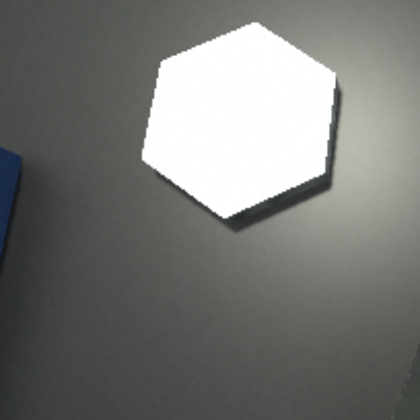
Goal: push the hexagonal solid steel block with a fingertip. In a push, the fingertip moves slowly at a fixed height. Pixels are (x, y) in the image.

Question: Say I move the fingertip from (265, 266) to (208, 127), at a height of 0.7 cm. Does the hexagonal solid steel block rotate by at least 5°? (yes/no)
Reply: yes
